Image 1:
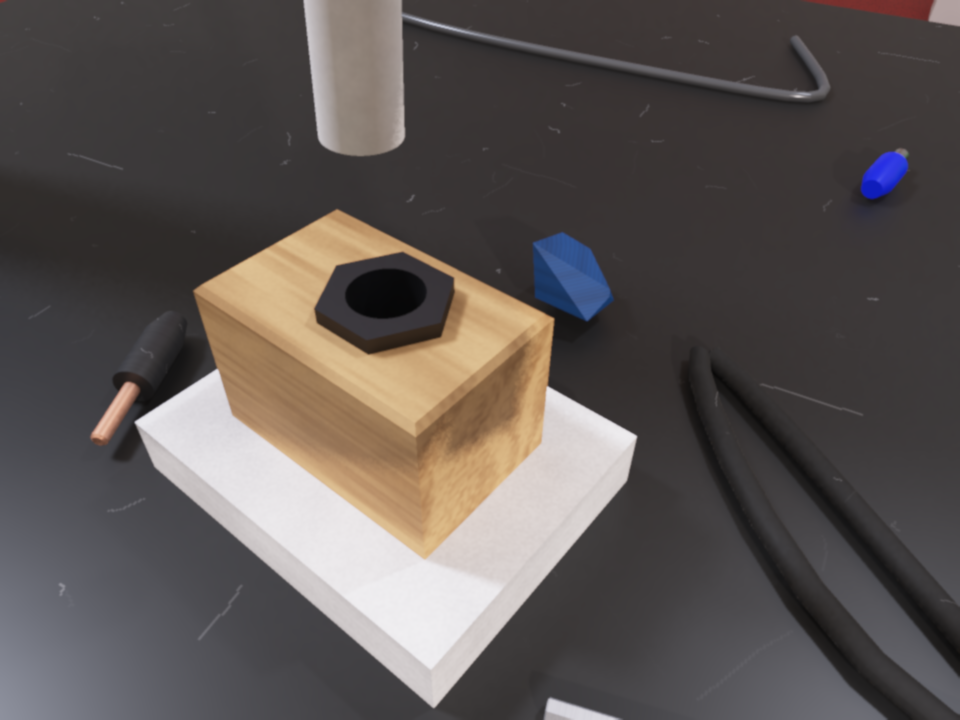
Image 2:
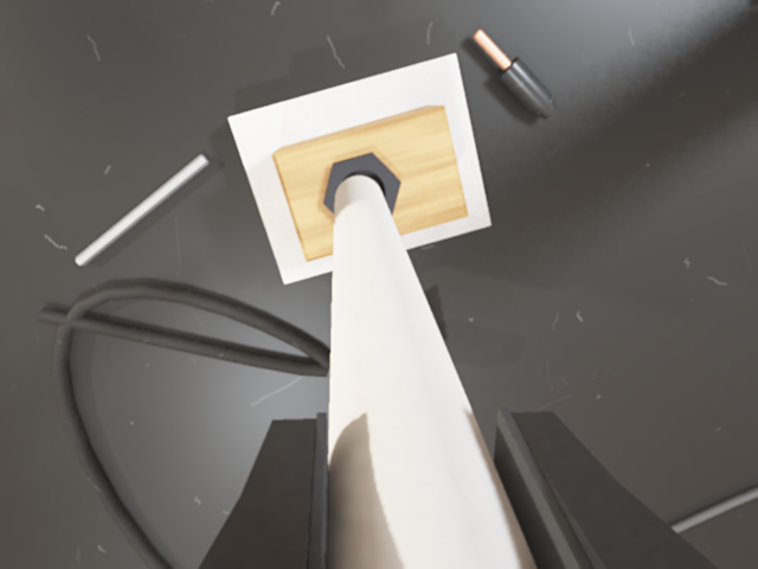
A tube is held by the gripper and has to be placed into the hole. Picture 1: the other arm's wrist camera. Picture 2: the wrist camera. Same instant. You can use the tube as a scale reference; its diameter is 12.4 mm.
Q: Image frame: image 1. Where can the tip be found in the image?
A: (361, 135)
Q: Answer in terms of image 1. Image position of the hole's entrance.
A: (386, 292)
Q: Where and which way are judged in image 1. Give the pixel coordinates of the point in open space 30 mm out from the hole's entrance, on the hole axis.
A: (371, 136)
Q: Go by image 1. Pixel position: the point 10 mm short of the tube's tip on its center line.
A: (357, 67)
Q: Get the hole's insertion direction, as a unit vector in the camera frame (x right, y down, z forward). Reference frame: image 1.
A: [-0.01, 0.73, 0.68]
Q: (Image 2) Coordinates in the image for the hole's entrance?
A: (362, 193)
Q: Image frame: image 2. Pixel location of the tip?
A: (358, 199)
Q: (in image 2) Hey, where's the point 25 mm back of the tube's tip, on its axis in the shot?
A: (362, 221)
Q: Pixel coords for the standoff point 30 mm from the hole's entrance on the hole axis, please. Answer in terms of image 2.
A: (369, 209)
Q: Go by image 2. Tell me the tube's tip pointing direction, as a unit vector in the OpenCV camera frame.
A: [-0.07, -0.33, 0.94]
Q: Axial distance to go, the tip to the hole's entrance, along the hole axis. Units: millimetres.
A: 32 mm
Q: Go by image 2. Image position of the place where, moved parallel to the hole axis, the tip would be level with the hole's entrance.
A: (353, 183)
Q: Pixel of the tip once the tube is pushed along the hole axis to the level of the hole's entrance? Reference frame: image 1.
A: (379, 307)
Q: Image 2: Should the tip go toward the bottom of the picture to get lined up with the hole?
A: yes
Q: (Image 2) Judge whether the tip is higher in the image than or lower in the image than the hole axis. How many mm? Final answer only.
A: 3 mm higher
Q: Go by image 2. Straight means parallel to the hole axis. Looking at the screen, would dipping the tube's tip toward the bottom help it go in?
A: Yes
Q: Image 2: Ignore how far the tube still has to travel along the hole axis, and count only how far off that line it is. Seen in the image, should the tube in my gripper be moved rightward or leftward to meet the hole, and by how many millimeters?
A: Rightward, 3 mm
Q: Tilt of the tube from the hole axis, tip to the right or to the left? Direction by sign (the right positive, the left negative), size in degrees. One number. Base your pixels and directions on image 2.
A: +1
